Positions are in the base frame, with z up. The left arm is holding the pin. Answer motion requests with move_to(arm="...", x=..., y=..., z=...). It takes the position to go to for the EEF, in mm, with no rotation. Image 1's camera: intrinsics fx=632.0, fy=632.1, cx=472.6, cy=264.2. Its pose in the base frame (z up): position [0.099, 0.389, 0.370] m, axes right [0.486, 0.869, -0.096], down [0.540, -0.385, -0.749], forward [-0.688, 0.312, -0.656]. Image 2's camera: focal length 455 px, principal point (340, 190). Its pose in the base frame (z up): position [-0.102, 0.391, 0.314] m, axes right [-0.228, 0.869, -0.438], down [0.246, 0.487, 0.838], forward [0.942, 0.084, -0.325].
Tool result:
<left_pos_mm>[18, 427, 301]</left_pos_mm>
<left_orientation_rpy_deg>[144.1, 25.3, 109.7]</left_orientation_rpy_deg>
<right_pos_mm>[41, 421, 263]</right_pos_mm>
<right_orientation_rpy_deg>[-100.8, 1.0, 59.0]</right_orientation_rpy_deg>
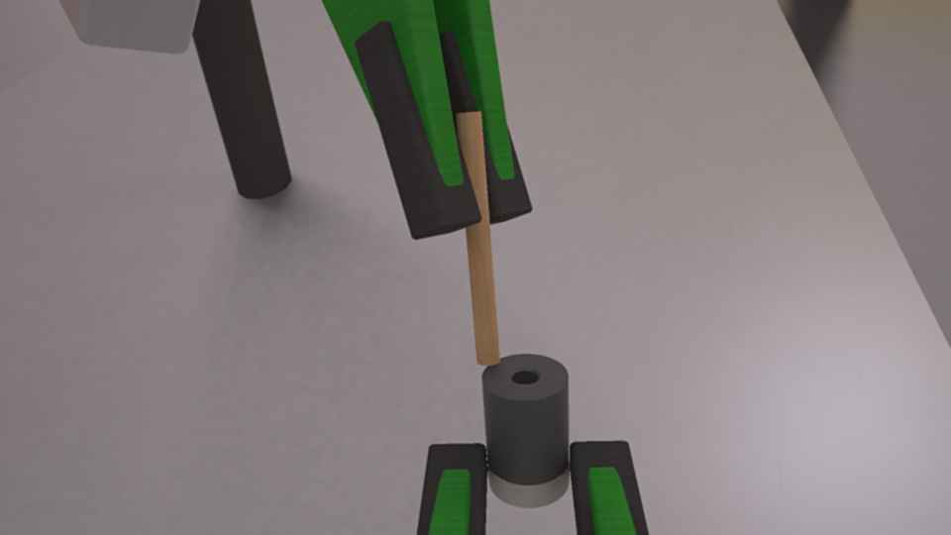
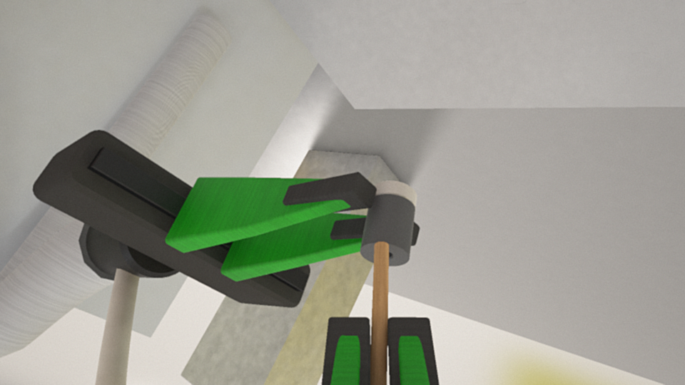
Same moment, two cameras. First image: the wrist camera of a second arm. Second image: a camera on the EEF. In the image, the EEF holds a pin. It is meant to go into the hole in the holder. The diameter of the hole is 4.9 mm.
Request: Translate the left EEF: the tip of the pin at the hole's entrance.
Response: move_to(arm="left", x=25, y=431, z=301)
